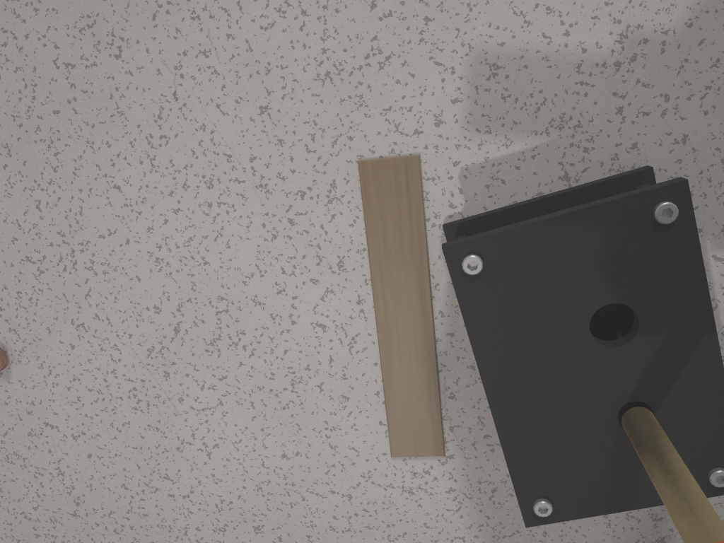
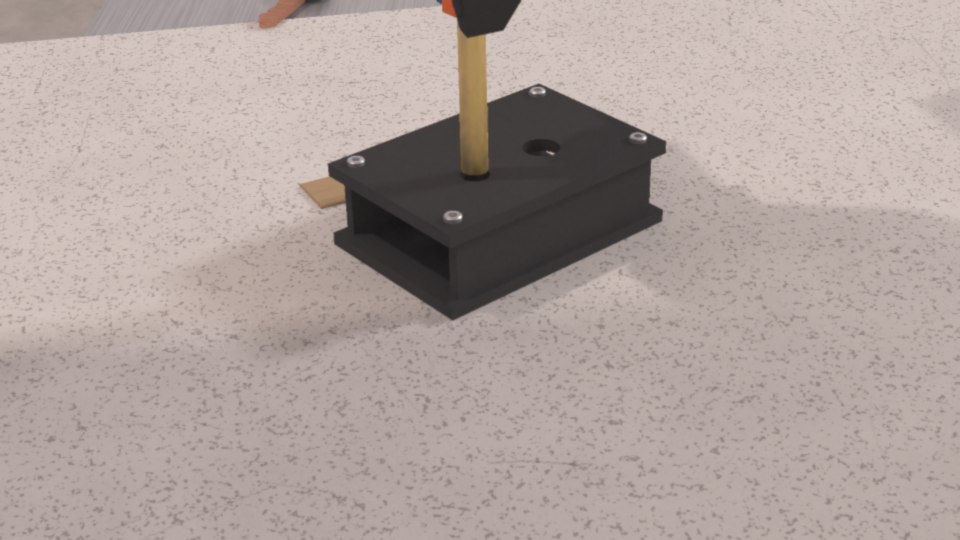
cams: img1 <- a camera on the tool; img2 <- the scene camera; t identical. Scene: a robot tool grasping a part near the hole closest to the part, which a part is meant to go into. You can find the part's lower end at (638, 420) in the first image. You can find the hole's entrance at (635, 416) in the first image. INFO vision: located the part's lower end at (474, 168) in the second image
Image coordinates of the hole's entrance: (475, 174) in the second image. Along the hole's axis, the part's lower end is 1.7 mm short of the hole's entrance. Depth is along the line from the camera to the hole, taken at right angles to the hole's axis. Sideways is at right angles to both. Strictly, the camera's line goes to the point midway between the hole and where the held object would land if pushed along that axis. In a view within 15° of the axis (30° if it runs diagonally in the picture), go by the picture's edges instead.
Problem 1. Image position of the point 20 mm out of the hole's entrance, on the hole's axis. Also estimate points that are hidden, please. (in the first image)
(666, 468)
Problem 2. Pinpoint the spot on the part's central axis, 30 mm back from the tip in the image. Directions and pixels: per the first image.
(689, 508)
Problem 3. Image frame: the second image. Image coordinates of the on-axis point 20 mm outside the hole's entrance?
(473, 105)
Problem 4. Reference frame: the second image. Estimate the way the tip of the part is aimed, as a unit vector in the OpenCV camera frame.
[0.02, 0.85, 0.52]
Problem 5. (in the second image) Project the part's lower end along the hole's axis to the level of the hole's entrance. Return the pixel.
(474, 174)
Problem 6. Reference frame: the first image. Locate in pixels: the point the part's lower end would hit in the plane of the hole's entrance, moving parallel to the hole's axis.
(635, 416)
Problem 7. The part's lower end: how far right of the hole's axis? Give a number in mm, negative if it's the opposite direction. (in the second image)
0.0
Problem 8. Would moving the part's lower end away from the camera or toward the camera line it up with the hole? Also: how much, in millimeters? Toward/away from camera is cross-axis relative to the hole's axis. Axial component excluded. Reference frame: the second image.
0.0 mm
